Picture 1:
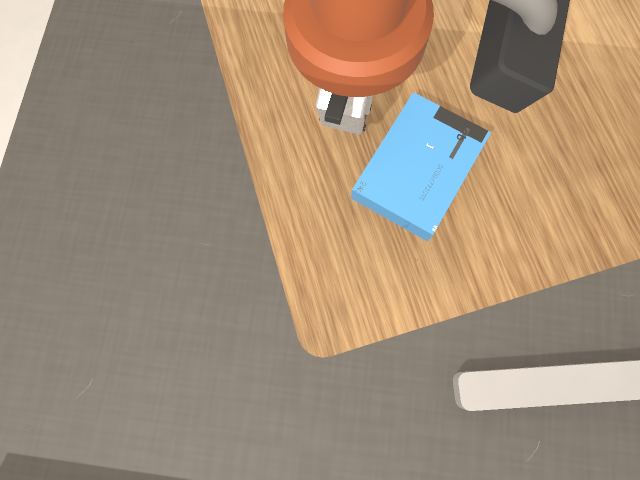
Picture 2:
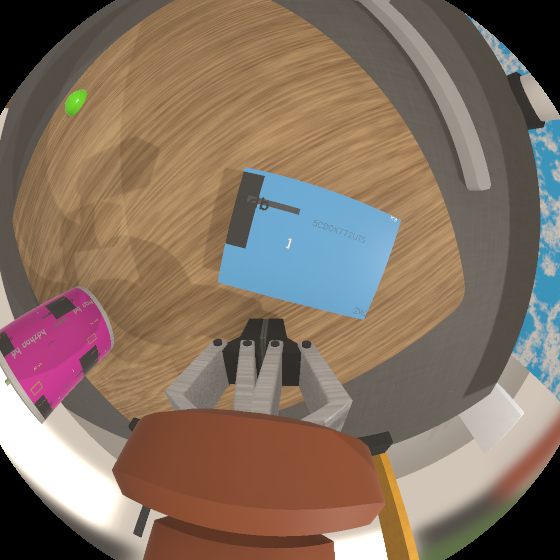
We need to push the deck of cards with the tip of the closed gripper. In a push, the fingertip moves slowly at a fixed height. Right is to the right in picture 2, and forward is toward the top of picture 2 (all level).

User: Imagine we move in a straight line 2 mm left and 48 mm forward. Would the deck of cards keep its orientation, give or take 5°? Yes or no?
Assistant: No

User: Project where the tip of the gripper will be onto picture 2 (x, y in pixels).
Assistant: (260, 260)

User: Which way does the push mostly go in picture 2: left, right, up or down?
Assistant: up

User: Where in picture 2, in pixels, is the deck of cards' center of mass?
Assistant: (310, 246)

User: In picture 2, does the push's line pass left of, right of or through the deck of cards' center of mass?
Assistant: Left of it

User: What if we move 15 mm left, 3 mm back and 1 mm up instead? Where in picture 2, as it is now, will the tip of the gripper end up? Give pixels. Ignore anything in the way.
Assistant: (244, 337)

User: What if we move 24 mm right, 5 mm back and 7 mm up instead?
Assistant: (303, 346)

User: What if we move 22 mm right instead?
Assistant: (300, 334)
